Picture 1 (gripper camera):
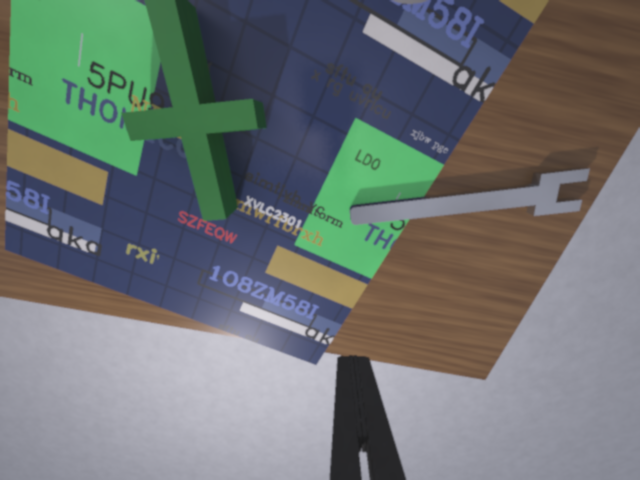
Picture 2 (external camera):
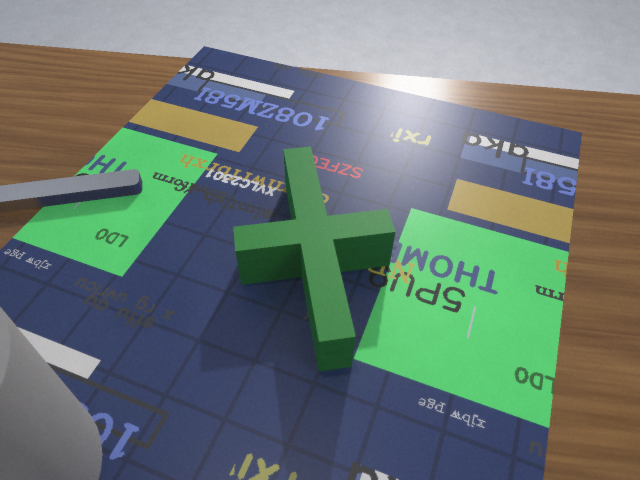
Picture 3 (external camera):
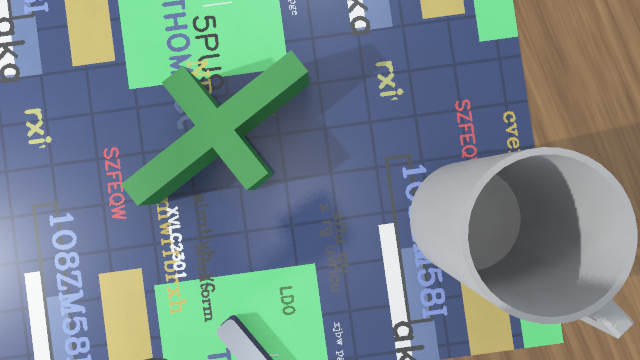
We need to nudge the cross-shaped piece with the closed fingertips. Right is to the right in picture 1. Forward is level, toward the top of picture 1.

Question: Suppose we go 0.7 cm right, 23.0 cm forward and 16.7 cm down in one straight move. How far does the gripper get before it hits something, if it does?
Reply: About 20.8 cm
